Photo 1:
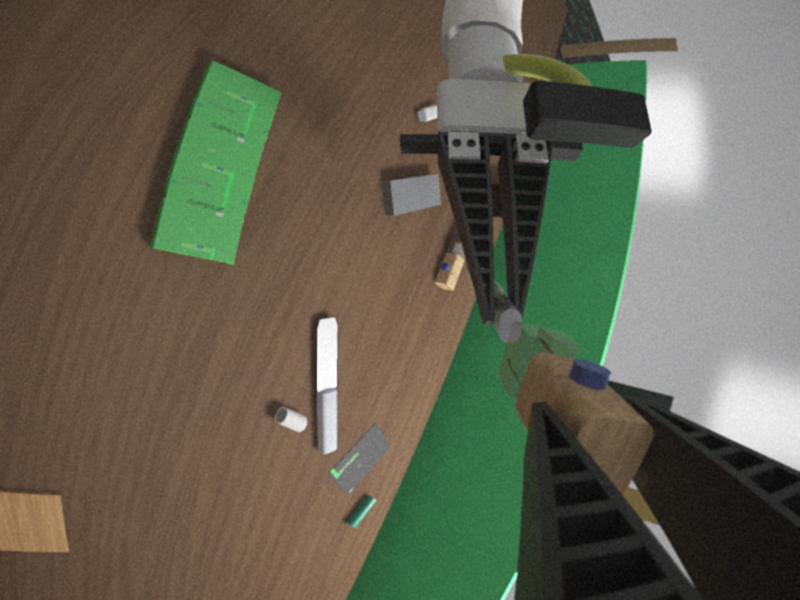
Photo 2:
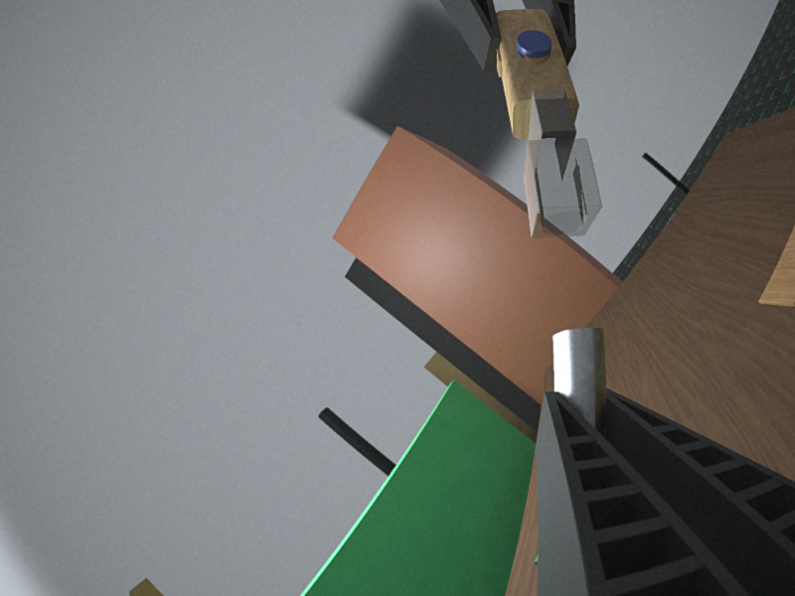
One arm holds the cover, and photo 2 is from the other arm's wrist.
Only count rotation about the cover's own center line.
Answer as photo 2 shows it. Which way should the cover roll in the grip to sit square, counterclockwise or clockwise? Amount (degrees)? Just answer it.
12° clockwise
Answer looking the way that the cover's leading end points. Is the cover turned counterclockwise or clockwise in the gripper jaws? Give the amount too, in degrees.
12° clockwise
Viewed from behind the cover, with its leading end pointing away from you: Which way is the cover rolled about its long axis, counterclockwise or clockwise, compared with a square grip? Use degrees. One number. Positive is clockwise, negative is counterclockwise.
12
